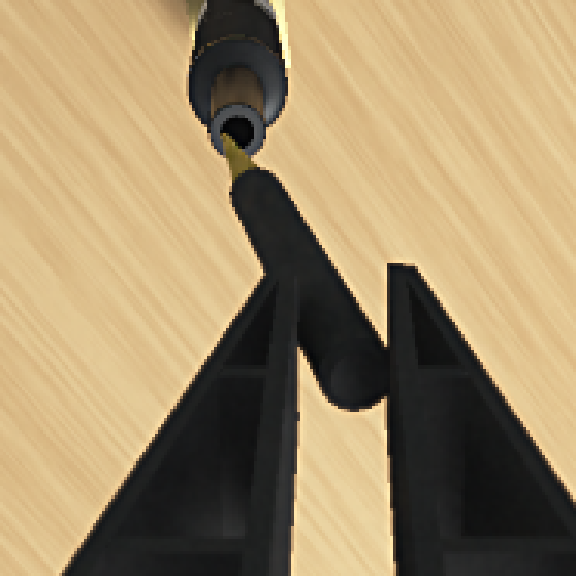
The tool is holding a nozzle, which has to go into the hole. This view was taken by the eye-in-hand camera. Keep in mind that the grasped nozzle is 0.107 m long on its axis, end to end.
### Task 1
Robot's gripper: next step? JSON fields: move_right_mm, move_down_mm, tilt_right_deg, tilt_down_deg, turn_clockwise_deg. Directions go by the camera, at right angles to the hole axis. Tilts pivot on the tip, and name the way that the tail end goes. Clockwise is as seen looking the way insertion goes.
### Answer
{"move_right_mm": 1.9, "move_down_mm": 4.1, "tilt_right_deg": -7, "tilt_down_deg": 1, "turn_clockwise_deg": 0}
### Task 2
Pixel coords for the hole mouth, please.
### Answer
(237, 132)
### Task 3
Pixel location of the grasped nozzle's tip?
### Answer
(224, 137)
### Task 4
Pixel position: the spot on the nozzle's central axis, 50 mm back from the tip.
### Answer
(269, 217)
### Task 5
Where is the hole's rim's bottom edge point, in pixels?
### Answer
(237, 149)
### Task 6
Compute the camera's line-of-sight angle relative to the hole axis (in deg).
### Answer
12 degrees
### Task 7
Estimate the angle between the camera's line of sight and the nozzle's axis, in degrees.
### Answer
14 degrees
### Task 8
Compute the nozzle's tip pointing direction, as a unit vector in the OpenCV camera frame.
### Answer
[-0.19, -0.32, 0.93]
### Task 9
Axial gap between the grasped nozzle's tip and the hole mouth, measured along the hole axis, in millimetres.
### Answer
Can't tell exactly from nearly end-on: about 12 to 39 mm. A look from the side would help.
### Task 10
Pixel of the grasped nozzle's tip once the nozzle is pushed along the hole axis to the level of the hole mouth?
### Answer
(225, 109)
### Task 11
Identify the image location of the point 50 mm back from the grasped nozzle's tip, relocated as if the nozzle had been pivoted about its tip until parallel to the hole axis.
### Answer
(221, 223)
